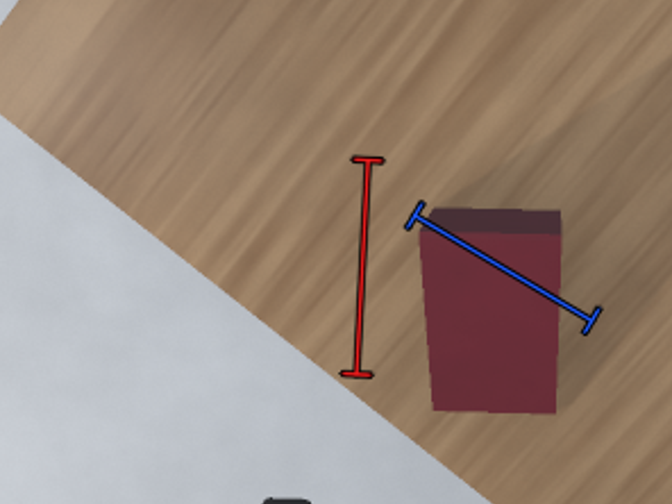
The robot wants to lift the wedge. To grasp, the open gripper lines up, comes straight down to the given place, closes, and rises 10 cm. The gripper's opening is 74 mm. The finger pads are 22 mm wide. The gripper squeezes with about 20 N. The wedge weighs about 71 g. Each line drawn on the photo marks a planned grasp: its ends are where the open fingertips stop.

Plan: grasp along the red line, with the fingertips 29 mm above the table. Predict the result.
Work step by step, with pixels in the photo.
Open fingertips: (356, 374) and (368, 160)
Way in: clear.
Between the pads: nothing. They close 9 mm to the side of it.
Answer: The fingers miss it, and close on air.
